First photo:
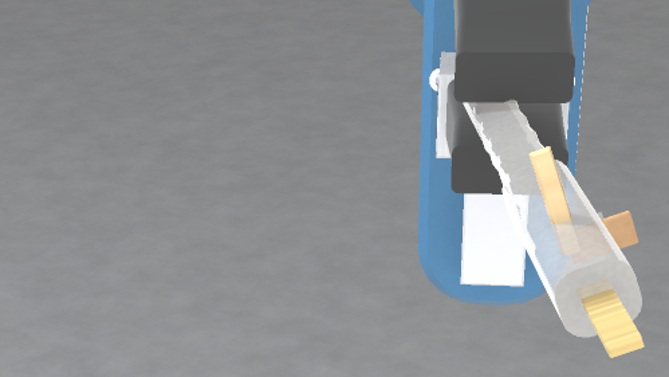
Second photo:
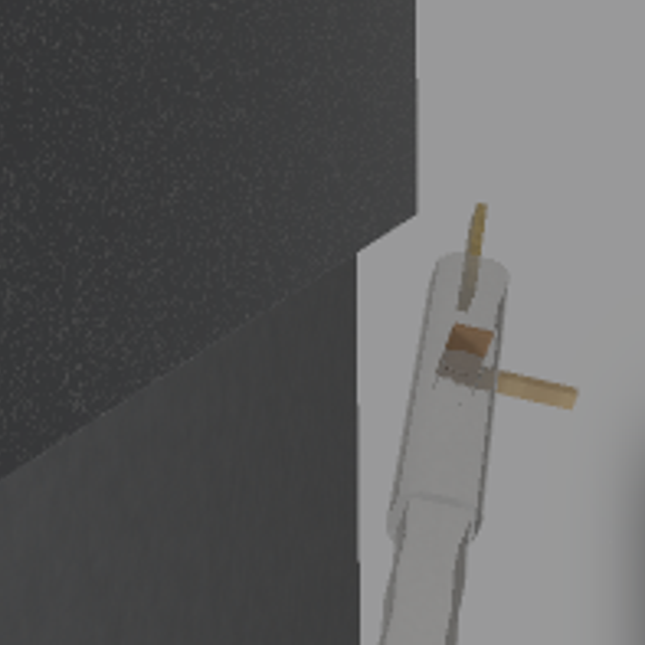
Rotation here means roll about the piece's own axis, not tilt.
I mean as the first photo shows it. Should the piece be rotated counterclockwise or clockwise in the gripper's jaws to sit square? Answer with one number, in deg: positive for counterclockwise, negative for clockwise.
-19
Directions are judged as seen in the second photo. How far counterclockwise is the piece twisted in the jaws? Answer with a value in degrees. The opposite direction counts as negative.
-19
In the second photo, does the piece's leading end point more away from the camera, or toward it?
away
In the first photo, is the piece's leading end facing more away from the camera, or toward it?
toward
